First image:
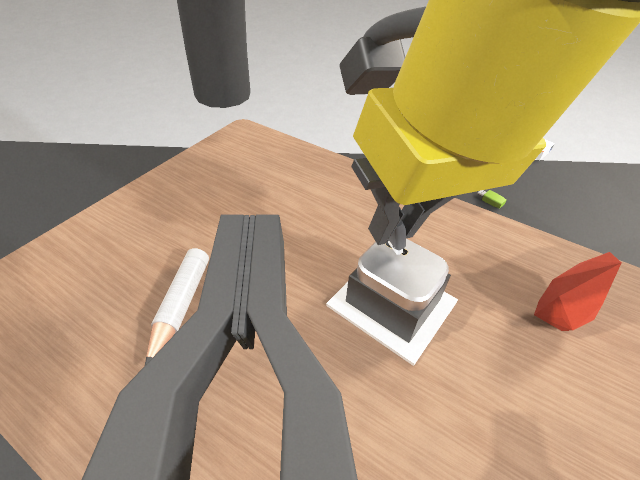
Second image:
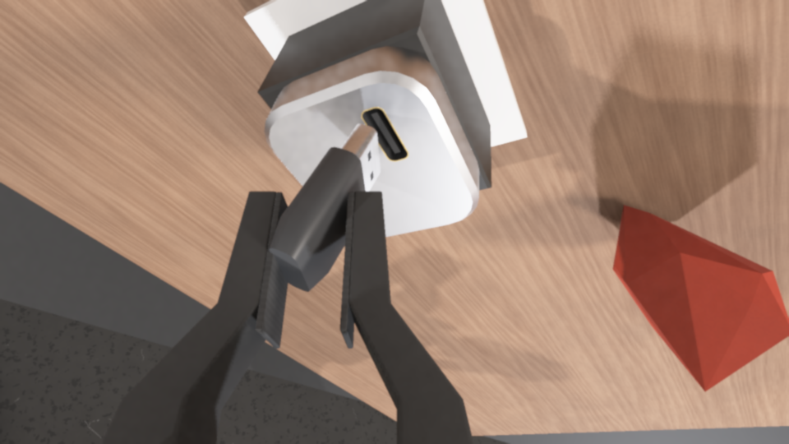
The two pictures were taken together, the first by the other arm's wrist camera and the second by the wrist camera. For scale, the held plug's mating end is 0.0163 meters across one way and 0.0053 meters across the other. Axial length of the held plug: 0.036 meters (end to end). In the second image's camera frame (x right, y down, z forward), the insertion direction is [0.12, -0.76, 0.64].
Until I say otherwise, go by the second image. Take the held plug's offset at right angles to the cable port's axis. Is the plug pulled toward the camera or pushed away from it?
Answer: pushed
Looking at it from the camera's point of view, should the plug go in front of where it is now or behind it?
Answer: front
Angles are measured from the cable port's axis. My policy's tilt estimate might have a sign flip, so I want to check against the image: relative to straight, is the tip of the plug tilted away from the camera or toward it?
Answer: The tip is tilted toward the camera.
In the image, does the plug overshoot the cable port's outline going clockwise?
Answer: Yes.
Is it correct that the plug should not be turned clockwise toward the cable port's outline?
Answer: Yes
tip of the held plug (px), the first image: (394, 245)
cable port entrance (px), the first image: (396, 247)
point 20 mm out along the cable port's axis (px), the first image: (401, 227)
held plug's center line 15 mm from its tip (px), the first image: (393, 234)
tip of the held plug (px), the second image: (369, 149)
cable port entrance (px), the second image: (385, 135)
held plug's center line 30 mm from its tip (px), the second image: (305, 248)
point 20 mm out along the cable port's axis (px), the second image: (373, 194)
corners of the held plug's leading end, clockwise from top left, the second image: (356, 121), (377, 127), (381, 174), (362, 168)
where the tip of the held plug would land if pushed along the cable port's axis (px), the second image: (372, 136)
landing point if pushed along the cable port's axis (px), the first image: (393, 249)
